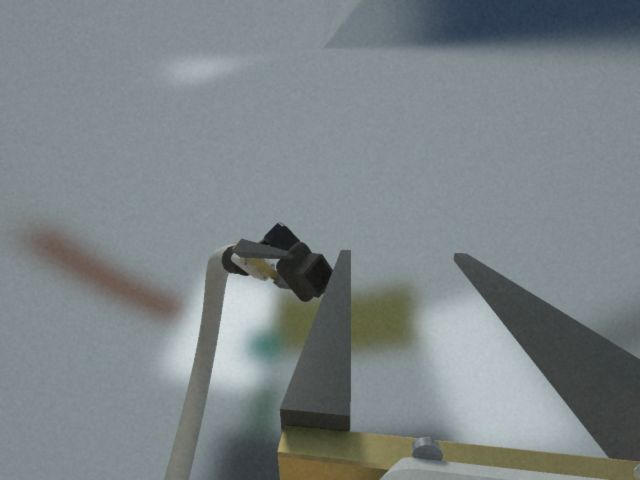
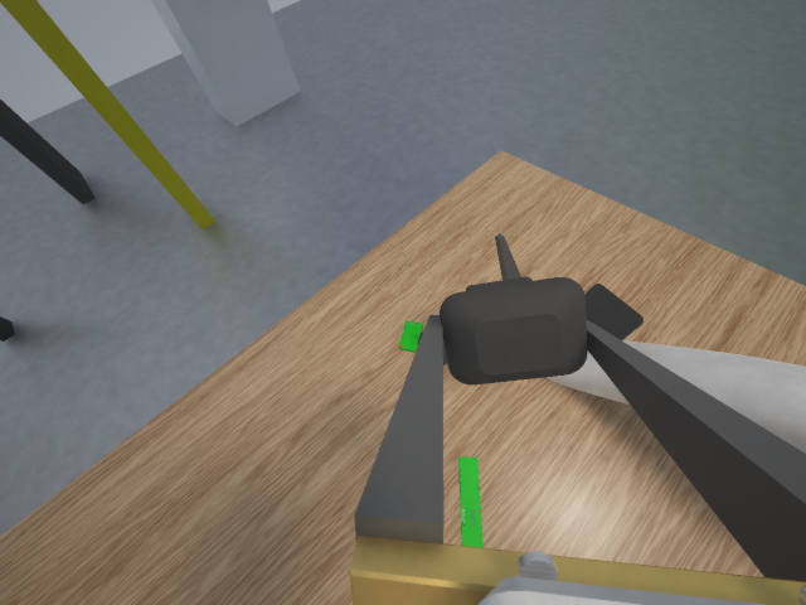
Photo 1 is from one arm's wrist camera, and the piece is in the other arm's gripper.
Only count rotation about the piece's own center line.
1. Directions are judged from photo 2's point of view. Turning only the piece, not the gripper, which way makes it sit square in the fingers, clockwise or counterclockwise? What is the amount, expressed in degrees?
clockwise, 11°
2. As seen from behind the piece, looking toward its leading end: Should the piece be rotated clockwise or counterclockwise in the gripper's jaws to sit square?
clockwise
